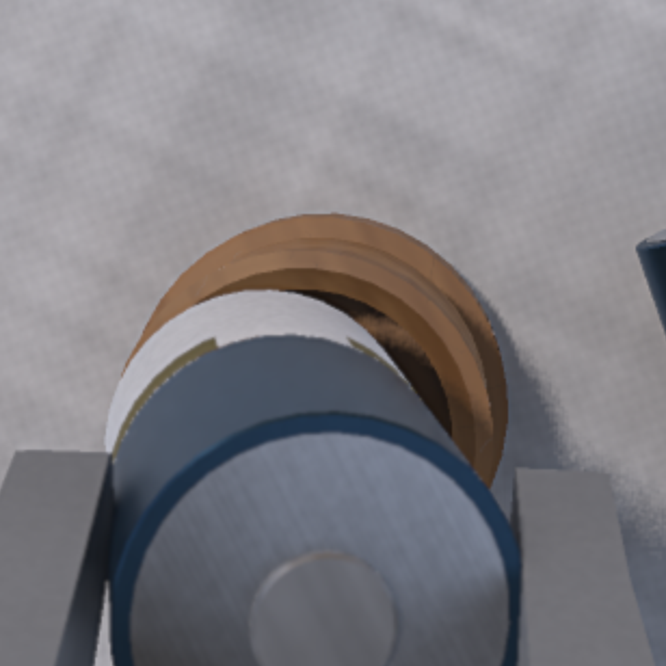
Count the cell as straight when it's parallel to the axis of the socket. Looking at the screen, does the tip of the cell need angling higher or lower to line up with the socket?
Lower

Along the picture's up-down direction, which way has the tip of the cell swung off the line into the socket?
Upward

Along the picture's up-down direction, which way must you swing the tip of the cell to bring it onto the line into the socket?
Downward

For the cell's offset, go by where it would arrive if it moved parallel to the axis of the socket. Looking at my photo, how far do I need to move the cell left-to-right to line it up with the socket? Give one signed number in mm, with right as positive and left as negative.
+3.2 mm

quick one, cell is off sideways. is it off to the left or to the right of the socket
to the left

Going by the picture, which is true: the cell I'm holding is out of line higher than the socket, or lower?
higher

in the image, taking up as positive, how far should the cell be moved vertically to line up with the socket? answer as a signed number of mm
-0.9 mm

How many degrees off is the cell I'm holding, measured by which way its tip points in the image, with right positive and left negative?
-9°
